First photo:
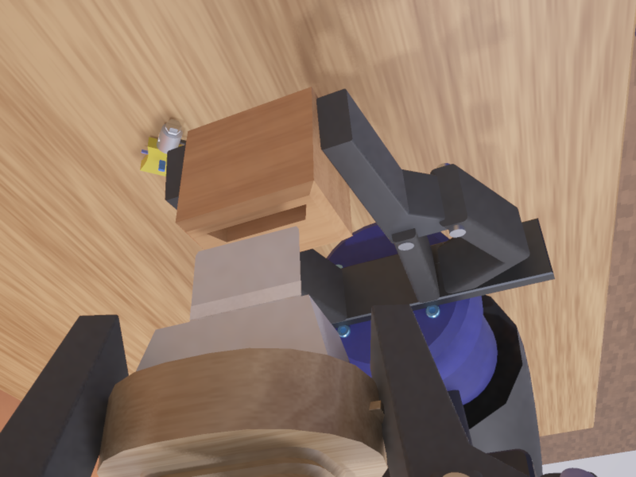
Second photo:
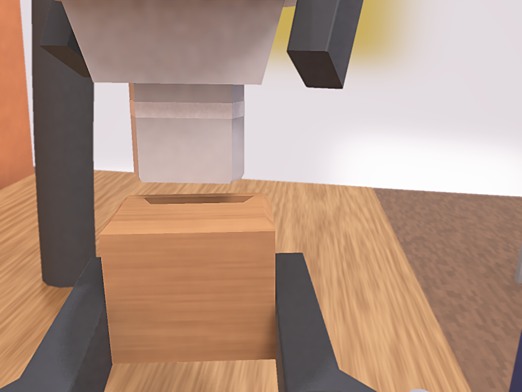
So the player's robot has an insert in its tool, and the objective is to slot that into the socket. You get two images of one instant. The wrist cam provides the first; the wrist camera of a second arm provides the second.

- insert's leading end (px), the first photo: (250, 244)
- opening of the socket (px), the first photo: (260, 225)
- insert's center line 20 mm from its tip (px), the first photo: (248, 324)
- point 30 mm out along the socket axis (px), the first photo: (255, 346)
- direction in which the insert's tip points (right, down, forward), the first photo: [-0.04, -0.81, 0.59]
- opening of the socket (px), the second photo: (198, 200)
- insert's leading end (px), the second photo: (187, 180)
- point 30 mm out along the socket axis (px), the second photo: (191, 62)
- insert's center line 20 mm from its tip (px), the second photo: (184, 88)
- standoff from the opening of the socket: 4.6 mm
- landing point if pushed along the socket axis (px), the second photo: (188, 200)
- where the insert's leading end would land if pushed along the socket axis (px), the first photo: (251, 227)

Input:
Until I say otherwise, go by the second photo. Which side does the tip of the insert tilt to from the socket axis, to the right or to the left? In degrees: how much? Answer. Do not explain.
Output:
1.1° left

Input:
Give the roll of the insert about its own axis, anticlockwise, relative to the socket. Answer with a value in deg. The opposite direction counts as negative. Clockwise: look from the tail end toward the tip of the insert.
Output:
-3.4

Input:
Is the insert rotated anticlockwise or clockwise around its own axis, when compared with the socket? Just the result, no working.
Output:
clockwise

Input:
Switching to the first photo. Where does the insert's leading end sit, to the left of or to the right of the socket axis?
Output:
left

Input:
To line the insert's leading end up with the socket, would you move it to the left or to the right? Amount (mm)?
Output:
1.9 mm right

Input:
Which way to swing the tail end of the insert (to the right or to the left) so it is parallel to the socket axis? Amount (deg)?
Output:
1.0° left

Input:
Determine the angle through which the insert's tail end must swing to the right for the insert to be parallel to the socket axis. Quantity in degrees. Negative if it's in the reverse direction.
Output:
-1.0
